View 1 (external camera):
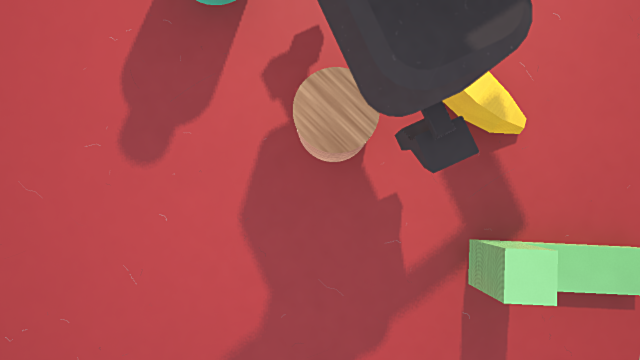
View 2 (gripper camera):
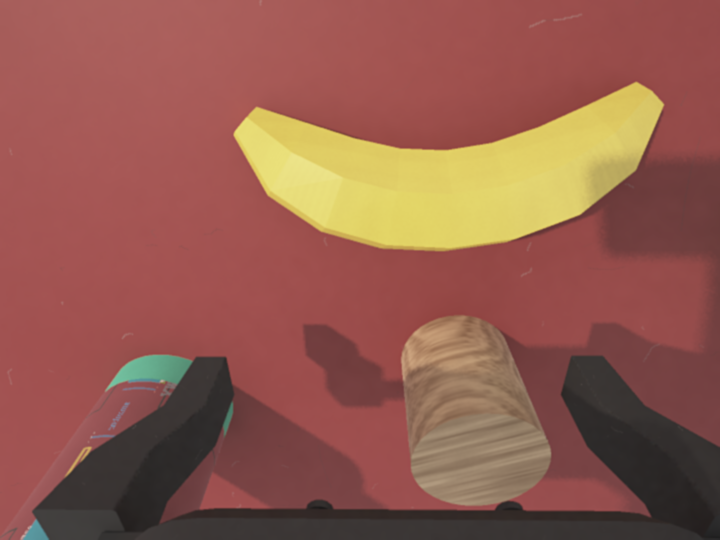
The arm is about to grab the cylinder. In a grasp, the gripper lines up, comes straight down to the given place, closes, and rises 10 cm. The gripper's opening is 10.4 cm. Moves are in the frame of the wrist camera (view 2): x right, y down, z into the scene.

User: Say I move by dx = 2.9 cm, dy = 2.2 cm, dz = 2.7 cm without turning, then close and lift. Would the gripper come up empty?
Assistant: No.

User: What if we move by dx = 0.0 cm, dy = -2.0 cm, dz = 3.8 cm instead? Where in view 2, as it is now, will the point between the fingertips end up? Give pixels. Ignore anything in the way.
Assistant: (388, 302)

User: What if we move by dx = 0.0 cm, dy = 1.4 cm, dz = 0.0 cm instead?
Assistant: (395, 420)

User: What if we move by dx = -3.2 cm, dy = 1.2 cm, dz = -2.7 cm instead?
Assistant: (277, 449)

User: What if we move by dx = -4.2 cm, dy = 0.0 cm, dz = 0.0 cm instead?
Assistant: (260, 376)

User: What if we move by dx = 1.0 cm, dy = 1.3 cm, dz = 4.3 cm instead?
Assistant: (411, 383)

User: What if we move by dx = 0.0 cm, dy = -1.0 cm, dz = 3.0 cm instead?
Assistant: (389, 330)
